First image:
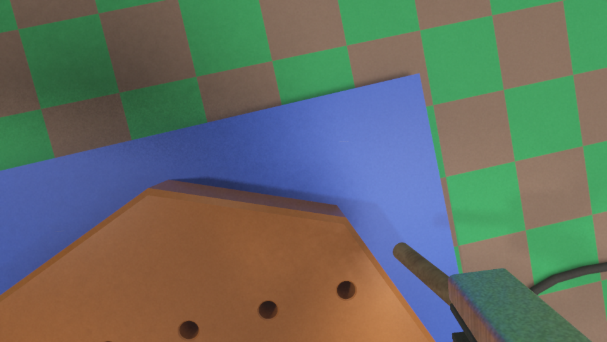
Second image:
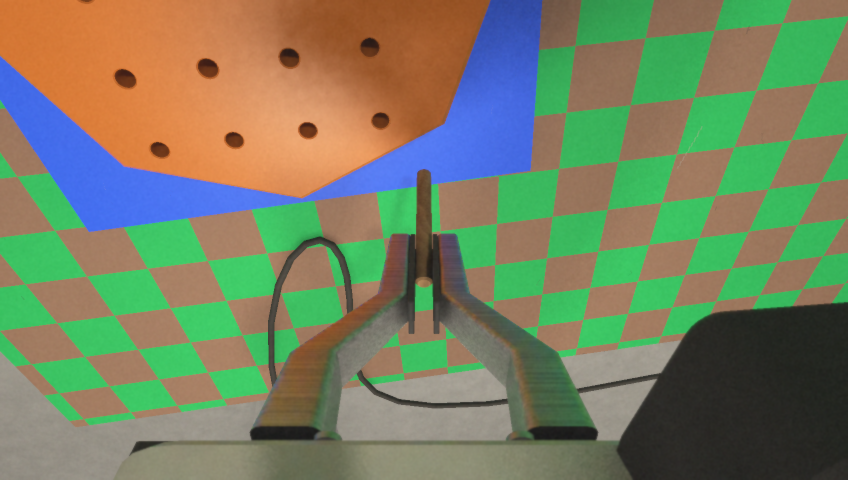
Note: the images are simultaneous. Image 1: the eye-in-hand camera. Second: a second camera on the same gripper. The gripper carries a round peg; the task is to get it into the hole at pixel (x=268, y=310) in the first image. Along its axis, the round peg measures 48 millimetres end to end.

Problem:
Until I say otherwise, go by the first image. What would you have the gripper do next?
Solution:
Swing the round peg's back end 8° left and 9° to the near side, pivoting on its tip. Shift the round peg 42.9 mm left and 8.9 mm to the far side. Then slide it straight in.

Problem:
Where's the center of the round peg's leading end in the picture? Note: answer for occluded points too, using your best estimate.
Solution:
(399, 249)

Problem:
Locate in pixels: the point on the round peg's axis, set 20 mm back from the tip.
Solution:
(439, 282)

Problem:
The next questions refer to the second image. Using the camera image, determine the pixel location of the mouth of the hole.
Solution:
(369, 48)

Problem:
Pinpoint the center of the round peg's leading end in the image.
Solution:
(423, 173)

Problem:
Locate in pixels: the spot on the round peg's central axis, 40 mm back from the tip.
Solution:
(423, 263)

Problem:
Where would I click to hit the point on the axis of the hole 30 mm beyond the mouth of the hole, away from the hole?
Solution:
(374, 88)

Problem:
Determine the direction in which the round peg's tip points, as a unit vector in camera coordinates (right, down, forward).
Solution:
[0.00, -0.76, 0.65]

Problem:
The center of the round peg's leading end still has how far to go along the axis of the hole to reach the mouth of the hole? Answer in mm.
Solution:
10.2 mm

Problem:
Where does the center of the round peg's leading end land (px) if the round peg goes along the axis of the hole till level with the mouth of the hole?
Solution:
(420, 158)

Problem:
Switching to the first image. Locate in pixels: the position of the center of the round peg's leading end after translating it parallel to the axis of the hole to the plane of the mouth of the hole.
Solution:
(390, 240)

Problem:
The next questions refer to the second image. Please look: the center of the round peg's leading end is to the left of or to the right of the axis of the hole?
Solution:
right

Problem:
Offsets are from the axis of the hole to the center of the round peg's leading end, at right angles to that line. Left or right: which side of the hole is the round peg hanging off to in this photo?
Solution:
right
